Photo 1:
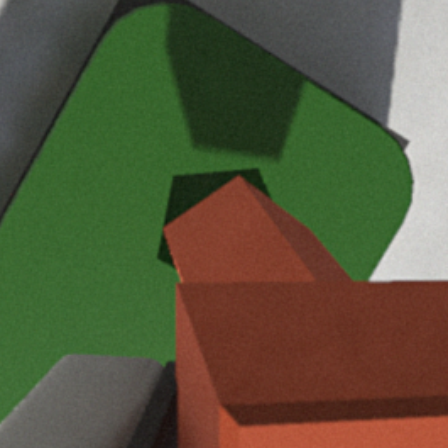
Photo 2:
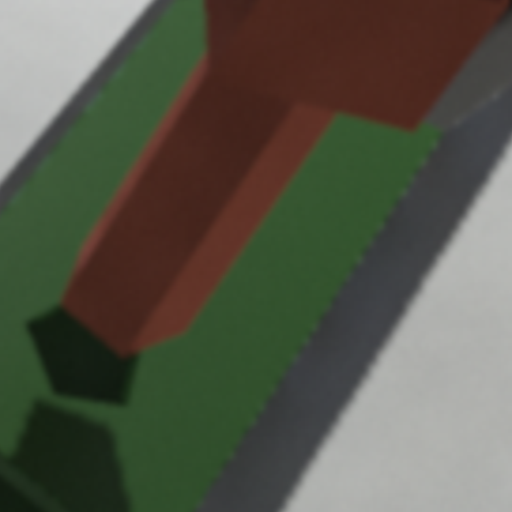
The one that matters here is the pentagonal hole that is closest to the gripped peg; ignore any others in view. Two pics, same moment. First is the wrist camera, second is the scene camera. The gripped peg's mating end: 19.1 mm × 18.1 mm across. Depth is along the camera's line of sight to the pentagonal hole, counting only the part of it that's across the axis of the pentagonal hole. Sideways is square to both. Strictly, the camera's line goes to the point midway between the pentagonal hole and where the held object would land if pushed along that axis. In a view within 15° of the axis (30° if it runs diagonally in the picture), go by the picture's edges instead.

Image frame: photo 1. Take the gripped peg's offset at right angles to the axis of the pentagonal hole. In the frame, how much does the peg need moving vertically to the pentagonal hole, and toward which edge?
1 mm, toward the top edge
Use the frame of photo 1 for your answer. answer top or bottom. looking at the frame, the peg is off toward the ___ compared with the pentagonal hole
bottom
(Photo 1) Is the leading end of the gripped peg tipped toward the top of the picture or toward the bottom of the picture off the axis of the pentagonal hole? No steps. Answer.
up
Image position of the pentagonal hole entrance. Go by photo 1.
(223, 229)
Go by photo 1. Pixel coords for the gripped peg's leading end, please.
(237, 251)
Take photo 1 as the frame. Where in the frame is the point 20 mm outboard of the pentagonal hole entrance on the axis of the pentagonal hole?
(232, 256)
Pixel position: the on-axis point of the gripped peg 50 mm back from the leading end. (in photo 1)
(317, 392)
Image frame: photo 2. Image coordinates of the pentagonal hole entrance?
(86, 351)
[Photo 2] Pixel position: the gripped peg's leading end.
(122, 300)
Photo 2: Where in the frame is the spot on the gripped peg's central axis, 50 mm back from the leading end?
(268, 78)
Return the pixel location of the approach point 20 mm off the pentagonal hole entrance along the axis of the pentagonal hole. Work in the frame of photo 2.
(148, 283)
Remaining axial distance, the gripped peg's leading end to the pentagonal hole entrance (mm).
14 mm
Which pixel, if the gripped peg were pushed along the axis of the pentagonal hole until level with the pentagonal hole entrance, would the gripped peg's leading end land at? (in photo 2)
(79, 346)
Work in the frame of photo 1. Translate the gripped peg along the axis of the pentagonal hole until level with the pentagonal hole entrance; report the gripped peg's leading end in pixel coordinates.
(230, 233)
